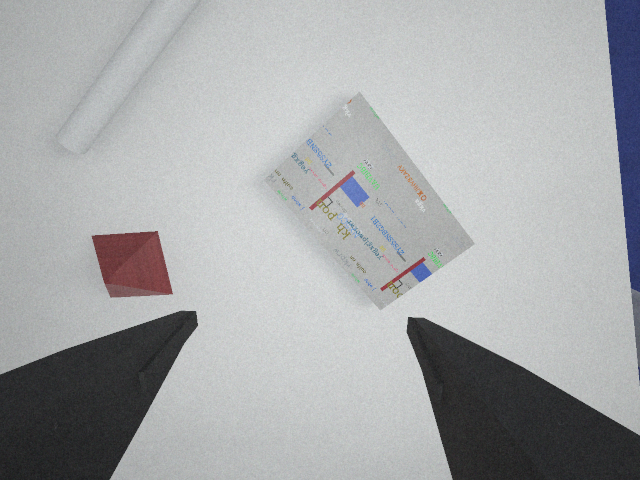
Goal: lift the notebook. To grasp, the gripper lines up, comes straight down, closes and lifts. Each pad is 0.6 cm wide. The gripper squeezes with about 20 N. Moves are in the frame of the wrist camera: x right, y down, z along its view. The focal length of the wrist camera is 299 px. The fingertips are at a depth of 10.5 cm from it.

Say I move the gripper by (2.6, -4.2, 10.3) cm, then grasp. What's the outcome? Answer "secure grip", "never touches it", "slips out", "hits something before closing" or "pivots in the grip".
hits something before closing

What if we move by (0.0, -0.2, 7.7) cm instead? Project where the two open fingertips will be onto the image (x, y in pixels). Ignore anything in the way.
(248, 282) and (370, 285)

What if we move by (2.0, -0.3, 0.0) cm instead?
(253, 309) and (464, 315)

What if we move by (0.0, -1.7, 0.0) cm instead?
(197, 271) and (406, 276)

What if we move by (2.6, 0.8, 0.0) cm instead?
(269, 339) and (480, 346)

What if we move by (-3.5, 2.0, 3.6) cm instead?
(154, 340) and (309, 345)

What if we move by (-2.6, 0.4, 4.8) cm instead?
(185, 301) and (327, 305)

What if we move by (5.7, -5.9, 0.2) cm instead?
(356, 154) and (565, 156)

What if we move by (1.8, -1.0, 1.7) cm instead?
(258, 283) and (439, 287)
